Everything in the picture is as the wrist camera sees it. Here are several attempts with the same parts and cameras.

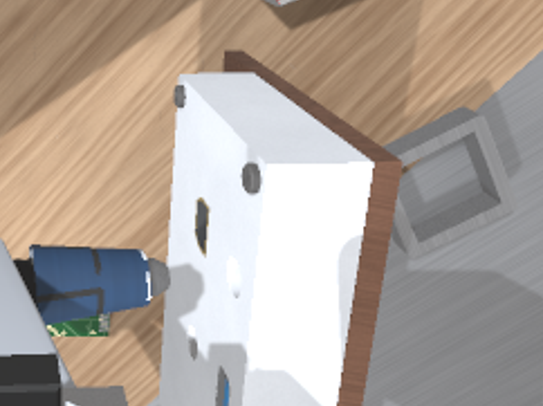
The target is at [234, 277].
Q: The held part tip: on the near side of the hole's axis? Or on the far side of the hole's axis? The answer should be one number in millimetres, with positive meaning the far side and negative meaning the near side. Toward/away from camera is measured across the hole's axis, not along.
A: -1.3
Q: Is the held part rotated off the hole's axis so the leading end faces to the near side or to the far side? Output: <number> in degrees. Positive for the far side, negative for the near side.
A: 1
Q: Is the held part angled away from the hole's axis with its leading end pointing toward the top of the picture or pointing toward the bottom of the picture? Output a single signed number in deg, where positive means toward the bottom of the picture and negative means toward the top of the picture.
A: -2
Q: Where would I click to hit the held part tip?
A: [166, 275]
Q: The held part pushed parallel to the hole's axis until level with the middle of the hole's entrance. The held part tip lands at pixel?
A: [235, 274]

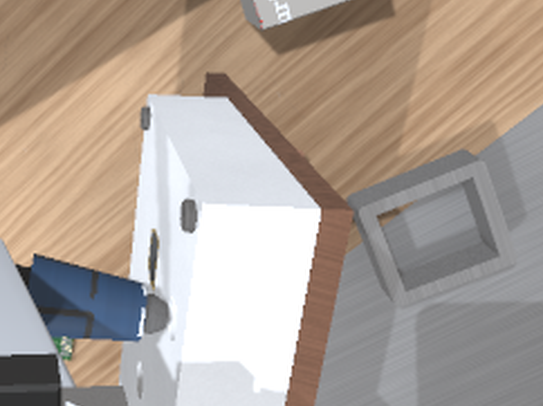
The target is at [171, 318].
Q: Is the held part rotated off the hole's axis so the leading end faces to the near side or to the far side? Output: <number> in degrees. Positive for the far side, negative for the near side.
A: -2
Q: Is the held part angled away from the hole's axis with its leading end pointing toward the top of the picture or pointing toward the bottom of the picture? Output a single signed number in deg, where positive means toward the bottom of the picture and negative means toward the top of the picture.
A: 6
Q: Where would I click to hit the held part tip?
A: [165, 316]
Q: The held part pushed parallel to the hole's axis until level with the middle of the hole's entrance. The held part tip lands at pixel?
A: [167, 316]

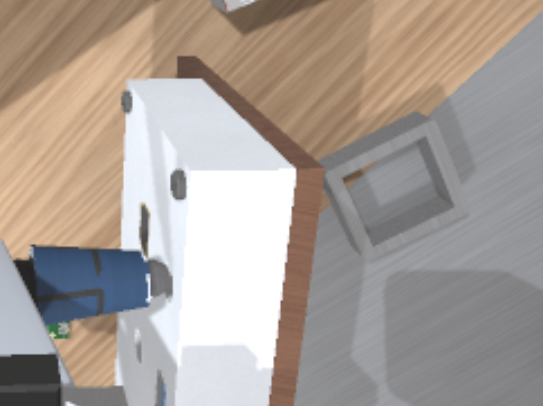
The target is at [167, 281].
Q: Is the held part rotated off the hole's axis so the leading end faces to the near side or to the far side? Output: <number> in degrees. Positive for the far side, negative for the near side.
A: 2
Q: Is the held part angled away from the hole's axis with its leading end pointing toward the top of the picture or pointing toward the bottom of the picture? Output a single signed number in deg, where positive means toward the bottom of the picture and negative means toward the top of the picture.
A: -2
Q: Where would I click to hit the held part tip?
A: [166, 277]
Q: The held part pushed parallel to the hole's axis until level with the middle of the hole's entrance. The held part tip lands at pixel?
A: [171, 276]

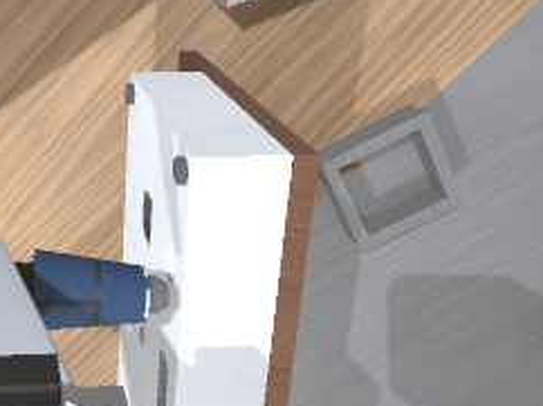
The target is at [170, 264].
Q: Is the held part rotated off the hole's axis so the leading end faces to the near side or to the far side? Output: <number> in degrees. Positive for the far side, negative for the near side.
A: 1
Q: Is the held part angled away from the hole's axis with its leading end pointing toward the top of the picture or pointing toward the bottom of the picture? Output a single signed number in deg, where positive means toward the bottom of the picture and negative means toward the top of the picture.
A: 4
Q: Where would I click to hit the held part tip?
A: [166, 295]
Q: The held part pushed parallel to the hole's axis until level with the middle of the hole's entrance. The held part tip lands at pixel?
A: [183, 294]

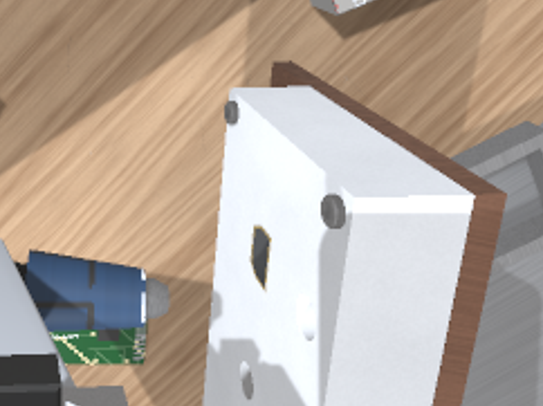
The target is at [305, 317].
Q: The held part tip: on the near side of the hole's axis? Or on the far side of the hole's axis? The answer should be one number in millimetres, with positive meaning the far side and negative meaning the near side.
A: 8.0
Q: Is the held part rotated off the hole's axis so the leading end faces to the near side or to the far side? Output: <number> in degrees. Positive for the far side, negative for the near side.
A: -7
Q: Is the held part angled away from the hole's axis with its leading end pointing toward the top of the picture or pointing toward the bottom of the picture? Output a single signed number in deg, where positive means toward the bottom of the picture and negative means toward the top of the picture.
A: 5
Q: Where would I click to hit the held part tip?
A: [167, 299]
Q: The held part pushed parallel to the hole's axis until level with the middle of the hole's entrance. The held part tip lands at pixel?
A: [288, 295]

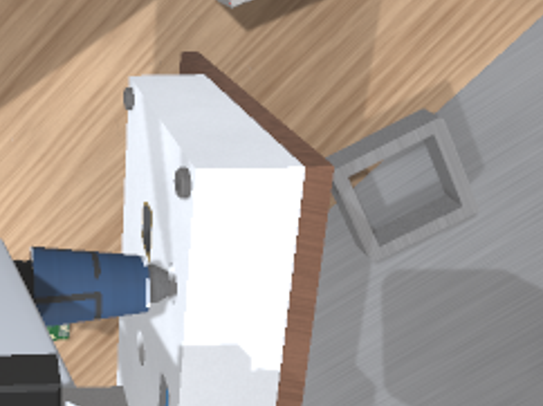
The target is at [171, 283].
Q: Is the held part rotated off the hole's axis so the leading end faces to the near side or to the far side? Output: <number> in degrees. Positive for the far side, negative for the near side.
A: 0
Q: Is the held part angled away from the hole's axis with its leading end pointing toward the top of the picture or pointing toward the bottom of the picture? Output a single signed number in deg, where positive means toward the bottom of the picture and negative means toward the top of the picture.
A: 0
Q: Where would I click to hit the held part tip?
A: [167, 283]
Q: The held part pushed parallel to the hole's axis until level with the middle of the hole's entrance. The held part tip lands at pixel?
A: [171, 283]

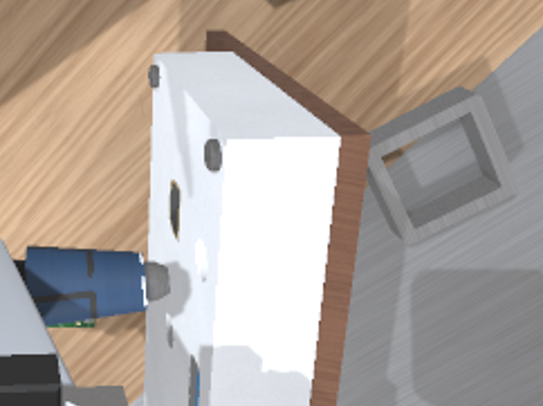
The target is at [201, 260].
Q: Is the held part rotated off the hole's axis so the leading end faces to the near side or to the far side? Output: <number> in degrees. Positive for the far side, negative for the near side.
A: -6
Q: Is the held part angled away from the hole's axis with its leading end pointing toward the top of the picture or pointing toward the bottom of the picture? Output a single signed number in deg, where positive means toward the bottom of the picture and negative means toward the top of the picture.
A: -1
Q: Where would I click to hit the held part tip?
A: [168, 280]
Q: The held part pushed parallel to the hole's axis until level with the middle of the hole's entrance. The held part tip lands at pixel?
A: [203, 279]

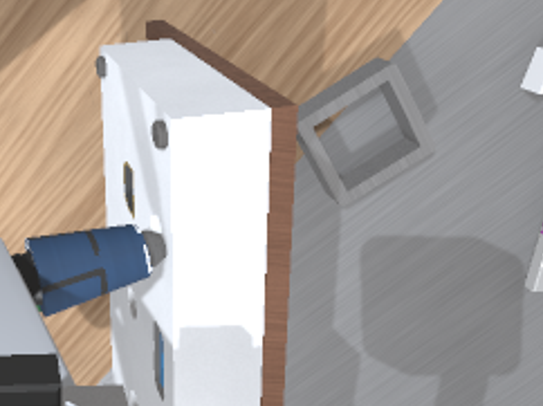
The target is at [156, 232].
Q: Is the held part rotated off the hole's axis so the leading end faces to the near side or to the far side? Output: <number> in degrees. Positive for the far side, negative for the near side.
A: 2
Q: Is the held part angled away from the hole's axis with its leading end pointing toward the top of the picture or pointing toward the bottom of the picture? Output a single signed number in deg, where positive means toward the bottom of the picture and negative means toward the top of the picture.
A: -7
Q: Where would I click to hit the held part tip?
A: [161, 245]
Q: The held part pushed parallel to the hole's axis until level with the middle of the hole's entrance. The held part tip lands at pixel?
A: [163, 244]
